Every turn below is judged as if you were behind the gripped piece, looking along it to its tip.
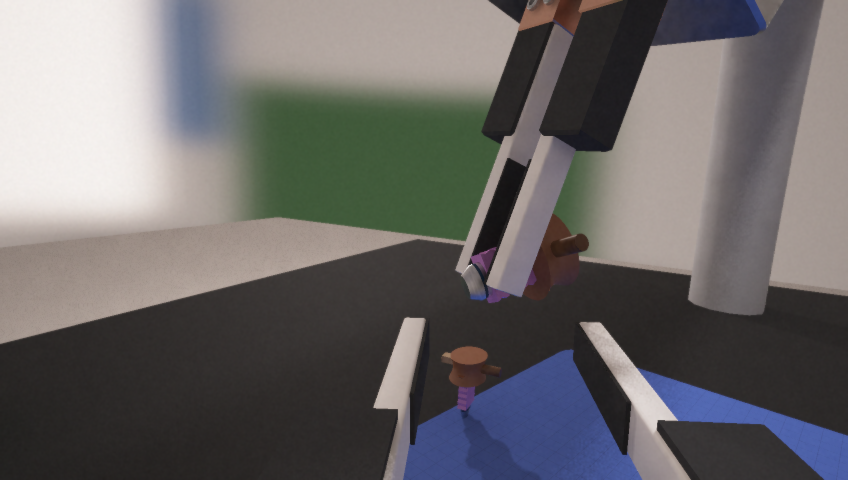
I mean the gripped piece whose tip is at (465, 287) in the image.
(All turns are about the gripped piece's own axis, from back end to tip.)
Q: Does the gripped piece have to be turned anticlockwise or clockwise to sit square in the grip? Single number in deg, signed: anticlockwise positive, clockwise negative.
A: 22
